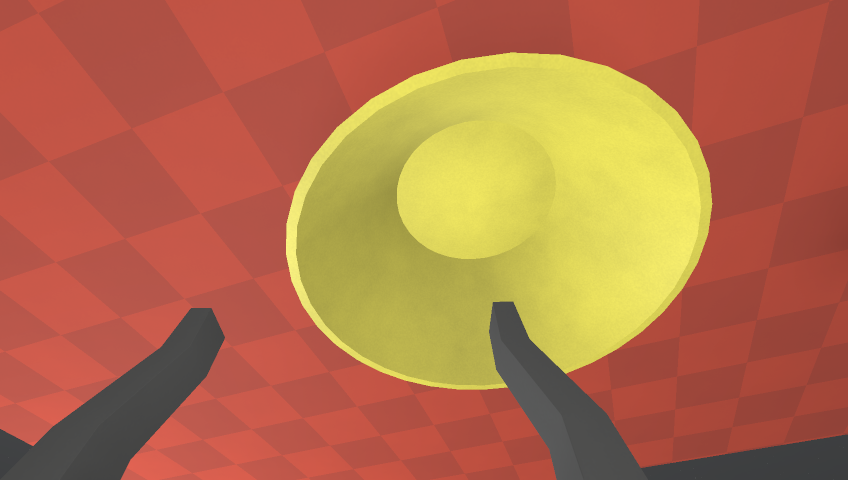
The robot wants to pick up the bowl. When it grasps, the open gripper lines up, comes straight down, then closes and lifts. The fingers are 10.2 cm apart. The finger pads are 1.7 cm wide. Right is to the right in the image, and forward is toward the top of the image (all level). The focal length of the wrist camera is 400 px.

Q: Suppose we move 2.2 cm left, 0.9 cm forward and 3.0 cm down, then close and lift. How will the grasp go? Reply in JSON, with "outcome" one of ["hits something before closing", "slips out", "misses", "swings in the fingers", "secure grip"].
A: {"outcome": "swings in the fingers"}

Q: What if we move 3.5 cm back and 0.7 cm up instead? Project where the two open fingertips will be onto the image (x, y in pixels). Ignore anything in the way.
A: (238, 393) and (484, 387)

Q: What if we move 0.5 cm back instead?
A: (222, 333) and (489, 327)

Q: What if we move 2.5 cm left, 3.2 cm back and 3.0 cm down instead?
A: (211, 321) and (423, 317)

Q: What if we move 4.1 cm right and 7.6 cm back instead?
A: (350, 427) and (558, 422)
